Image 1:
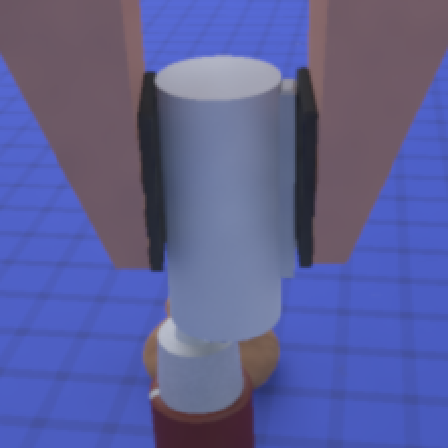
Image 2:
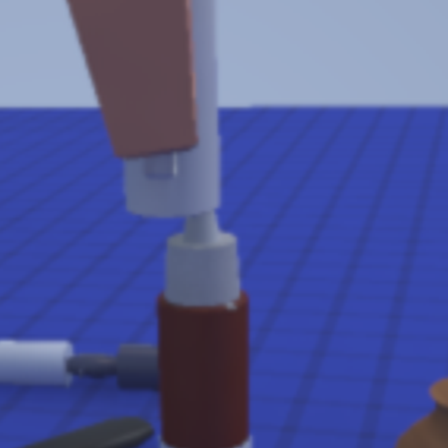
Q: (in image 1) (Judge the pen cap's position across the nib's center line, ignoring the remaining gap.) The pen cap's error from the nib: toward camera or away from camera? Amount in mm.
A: Toward camera, 5.5 mm.
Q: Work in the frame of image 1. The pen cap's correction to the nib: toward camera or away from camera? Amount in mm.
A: Away from camera, 5.5 mm.
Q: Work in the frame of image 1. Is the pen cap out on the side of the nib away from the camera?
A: No
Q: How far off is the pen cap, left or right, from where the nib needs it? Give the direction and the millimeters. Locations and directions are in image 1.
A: 5.3 mm right
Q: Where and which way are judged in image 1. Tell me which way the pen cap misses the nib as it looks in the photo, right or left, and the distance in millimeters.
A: Right, 5.3 millimeters
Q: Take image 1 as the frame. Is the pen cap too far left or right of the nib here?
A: right
